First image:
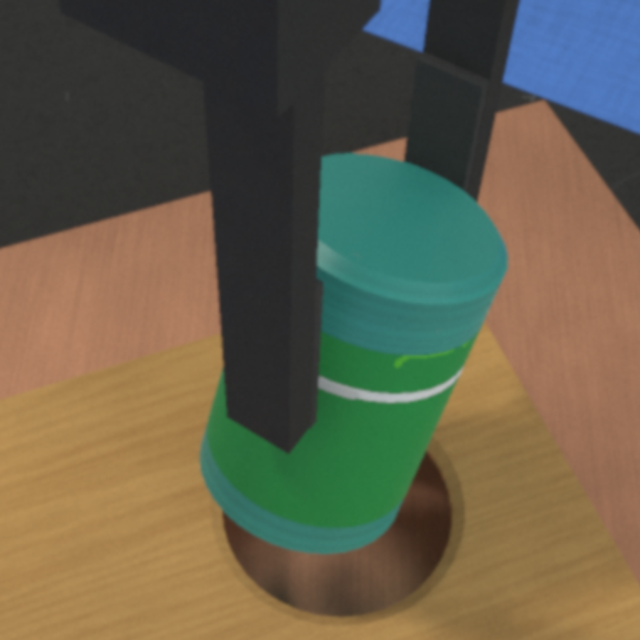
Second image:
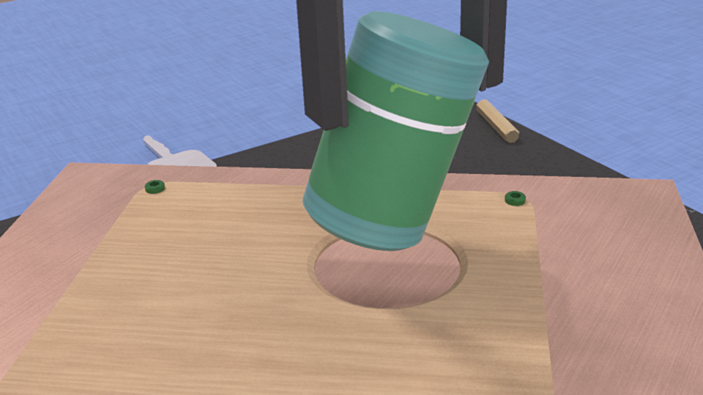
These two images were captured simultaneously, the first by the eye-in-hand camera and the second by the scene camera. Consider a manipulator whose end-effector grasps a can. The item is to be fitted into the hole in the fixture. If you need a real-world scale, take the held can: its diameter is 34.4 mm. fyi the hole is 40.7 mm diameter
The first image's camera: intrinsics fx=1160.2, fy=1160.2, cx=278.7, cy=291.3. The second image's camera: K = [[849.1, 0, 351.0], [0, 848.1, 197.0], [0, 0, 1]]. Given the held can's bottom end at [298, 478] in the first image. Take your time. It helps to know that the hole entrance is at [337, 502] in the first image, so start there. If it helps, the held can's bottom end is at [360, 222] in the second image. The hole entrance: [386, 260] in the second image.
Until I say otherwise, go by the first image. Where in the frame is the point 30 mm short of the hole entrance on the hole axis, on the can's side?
[344, 414]
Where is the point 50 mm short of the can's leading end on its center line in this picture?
[385, 240]
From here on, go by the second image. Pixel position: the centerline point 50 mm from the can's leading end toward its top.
[420, 50]
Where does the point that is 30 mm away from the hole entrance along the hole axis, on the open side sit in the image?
[385, 164]
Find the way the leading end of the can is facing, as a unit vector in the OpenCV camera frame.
[-0.30, 0.88, 0.36]
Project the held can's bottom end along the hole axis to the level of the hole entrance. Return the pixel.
[362, 257]
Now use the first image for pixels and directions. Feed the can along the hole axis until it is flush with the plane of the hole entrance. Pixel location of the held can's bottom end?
[297, 509]
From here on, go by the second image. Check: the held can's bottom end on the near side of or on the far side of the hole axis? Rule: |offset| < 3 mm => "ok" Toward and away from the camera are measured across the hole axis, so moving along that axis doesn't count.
ok
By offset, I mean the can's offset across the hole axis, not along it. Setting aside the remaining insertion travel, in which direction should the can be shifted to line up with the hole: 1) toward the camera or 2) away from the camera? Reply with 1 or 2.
1
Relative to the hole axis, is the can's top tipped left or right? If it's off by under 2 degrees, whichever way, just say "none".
right
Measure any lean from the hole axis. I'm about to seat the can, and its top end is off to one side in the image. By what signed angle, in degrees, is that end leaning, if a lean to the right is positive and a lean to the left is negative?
19.3°
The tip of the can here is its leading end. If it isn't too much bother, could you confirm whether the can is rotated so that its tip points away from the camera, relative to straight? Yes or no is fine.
No
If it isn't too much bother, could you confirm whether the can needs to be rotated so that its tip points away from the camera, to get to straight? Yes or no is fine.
Yes
